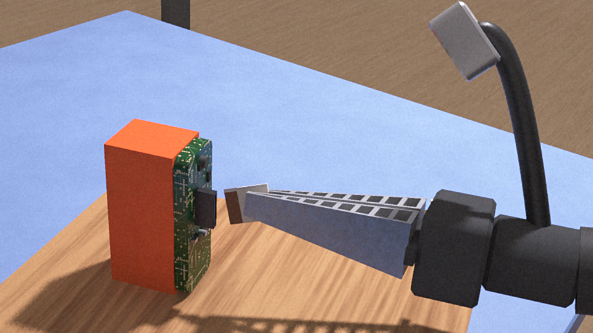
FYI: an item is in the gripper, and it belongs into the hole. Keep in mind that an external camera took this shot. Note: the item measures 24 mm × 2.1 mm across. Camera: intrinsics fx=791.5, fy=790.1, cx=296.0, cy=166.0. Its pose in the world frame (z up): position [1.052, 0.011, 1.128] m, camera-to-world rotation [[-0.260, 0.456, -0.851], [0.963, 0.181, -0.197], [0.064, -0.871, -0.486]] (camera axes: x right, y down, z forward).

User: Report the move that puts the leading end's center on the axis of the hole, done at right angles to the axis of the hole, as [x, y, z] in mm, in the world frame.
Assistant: [6.7, -0.3, -0.2]

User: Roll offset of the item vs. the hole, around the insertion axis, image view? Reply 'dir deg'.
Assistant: cw 18

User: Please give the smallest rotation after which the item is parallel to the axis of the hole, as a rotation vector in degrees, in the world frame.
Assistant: [-21, 1, 0]

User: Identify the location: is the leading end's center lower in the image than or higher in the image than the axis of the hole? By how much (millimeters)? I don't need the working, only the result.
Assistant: Higher, 4 mm

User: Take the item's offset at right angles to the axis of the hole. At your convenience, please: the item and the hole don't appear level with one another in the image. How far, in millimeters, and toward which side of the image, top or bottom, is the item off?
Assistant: Toward the top, 4 mm

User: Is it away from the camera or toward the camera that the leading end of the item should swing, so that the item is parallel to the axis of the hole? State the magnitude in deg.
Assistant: Toward, 12°

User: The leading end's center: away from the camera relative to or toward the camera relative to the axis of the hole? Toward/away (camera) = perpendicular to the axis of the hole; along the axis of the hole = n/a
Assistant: Away

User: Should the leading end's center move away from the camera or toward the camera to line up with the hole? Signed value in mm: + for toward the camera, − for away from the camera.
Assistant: 5

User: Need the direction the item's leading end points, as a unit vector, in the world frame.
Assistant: [-0.03, -0.93, -0.36]

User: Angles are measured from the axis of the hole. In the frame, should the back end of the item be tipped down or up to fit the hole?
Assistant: down

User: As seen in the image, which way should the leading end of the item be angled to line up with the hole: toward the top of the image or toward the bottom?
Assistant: top
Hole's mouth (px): (215, 210)
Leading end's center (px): (227, 206)
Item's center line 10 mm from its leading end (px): (240, 205)
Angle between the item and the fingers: 20°
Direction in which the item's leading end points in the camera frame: [-0.91, 0.13, 0.39]
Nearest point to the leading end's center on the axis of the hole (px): (223, 212)
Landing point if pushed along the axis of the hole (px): (219, 205)
